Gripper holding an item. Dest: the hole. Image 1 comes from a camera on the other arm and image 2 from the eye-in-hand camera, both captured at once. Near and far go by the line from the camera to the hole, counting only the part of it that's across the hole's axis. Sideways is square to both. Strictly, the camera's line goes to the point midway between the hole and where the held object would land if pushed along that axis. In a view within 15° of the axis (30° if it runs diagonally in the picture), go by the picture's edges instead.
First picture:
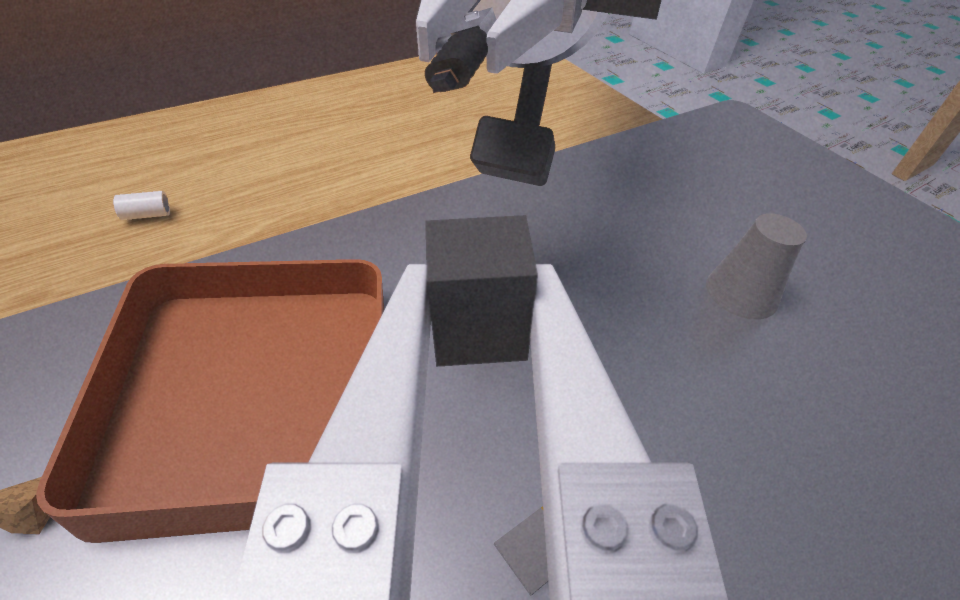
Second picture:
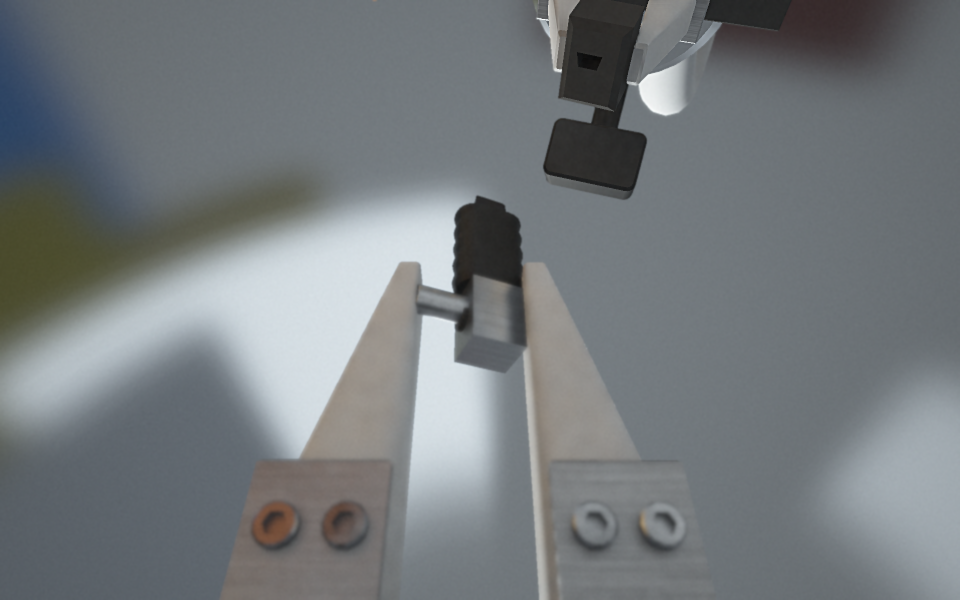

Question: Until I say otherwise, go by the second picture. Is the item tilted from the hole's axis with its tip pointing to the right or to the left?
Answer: Left
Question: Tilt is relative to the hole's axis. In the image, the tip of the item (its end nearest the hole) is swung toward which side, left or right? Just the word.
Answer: left
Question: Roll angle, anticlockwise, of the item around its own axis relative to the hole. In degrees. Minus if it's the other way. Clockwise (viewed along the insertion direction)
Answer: -22
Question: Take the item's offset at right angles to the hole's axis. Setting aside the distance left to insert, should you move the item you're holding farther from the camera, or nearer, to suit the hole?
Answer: Nearer
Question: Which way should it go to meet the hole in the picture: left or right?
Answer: Right
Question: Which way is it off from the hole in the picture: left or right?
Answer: Left
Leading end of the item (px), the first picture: (439, 85)
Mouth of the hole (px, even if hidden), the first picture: (469, 265)
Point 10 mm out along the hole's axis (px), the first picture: (466, 229)
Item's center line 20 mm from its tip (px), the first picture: (464, 51)
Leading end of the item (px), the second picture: (487, 204)
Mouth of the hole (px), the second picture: (588, 61)
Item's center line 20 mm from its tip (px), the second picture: (488, 276)
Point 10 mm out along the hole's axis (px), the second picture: (578, 78)
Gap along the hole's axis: 64.6 mm
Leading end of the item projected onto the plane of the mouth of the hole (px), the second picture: (575, 63)
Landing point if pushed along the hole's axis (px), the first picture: (451, 261)
